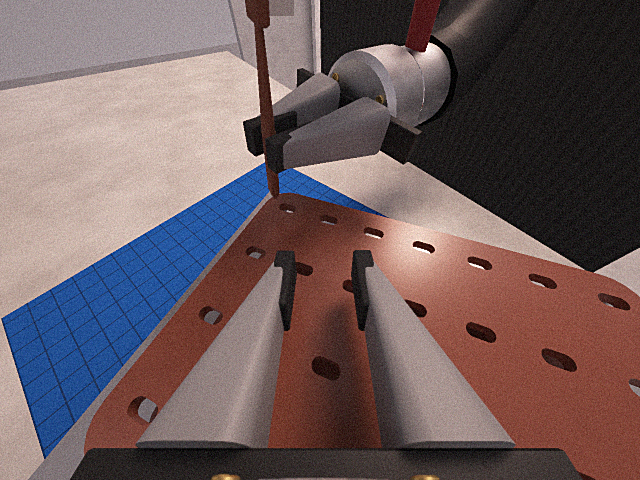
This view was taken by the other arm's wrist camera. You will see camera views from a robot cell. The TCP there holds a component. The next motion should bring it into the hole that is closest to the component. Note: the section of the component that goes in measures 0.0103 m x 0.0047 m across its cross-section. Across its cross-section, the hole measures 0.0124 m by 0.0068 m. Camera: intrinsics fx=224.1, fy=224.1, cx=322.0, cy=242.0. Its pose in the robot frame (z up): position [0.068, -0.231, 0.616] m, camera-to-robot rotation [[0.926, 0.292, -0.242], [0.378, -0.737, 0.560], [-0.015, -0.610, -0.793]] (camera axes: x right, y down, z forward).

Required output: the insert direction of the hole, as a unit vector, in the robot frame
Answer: [0.00, 0.00, -1.00]
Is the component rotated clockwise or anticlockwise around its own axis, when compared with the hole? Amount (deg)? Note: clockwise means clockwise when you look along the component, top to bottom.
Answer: Clockwise, 38°
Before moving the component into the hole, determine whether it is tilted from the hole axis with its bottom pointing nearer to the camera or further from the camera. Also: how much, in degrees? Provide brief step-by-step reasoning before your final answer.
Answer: If it were straight, the component would be seen about 51° from end-on
It's seen about 47° from end-on
Its top leans 51 - 47 = 4° nearer to the camera, so its bottom points further from the camera
Answer: Further, 4°
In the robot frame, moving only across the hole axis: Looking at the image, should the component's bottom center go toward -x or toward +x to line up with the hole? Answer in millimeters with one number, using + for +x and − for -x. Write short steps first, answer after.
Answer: Move to the right ≈ 6.5 mm, along [0.80, 0.60, 0.00]
Move further from the camera ≈ -0.5 mm, along [-0.60, 0.80, 0.00]
x: 6.5 × 0.8 + -0.5 × -0.6 = 5.5 mm
Answer: 5.5
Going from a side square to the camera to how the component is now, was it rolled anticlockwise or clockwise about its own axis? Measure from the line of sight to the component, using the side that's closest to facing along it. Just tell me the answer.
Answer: Anticlockwise
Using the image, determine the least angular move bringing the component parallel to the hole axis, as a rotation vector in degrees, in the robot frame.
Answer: [0, -7, 0]
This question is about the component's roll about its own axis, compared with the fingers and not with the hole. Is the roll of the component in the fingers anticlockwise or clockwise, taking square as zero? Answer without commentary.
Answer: Clockwise
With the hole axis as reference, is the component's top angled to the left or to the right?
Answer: Right
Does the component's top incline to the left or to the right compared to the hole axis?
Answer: Right
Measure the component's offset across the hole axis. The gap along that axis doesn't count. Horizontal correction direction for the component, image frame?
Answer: right
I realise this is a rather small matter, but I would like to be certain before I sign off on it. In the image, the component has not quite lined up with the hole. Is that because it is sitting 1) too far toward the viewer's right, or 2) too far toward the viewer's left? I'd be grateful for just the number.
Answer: 2
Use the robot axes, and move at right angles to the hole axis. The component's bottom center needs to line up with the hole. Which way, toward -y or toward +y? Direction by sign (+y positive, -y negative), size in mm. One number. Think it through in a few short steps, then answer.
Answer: Move to the right ≈ 6.5 mm, along [0.80, 0.60, 0.00]
Move further from the camera ≈ -0.5 mm, along [-0.60, 0.80, 0.00]
y: 6.5 × 0.6 + -0.5 × 0.8 = 3.5 mm
Answer: 3.5
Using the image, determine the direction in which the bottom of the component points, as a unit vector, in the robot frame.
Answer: [-0.13, -0.01, -0.99]
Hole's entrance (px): [287, 207]
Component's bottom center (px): [274, 195]
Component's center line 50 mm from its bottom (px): [266, 111]
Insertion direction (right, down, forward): [0.01, 0.61, 0.79]
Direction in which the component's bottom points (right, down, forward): [-0.11, 0.57, 0.81]
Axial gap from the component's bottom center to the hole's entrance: 11.9 mm
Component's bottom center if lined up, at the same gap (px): [284, 194]
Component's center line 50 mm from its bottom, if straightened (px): [253, 108]
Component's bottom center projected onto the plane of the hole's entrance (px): [277, 209]
